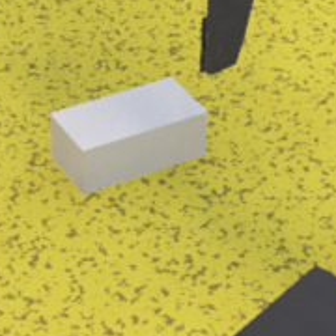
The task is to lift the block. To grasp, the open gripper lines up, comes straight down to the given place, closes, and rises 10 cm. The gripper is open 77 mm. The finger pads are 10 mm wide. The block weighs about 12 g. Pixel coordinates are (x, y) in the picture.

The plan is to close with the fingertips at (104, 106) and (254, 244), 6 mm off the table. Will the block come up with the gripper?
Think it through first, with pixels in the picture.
Way in: clear.
The fingers overlap it by 10 mm from their tips.
Width at the pads: 20 mm
Once gripped, the pads press on it head-on.
Weight: about 12 g
Center of mass: (128, 134), 3 mm horizontally from the middle of where it's gripped
The pads can hold that.
Answer: Yes.
